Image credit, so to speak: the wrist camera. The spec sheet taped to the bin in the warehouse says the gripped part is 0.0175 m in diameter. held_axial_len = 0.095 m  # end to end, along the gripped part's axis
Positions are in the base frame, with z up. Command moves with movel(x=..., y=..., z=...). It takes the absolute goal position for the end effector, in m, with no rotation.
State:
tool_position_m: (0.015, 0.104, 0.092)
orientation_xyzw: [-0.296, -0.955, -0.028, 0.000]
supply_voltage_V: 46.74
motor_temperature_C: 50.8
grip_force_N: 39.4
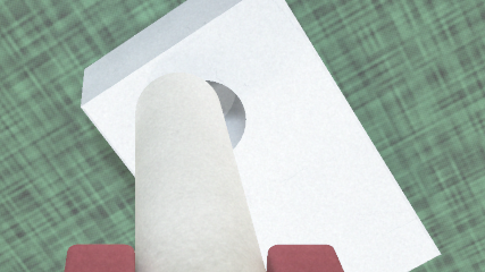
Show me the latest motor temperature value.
50.8 C
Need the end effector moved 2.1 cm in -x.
movel(x=-0.006, y=0.104, z=0.092)
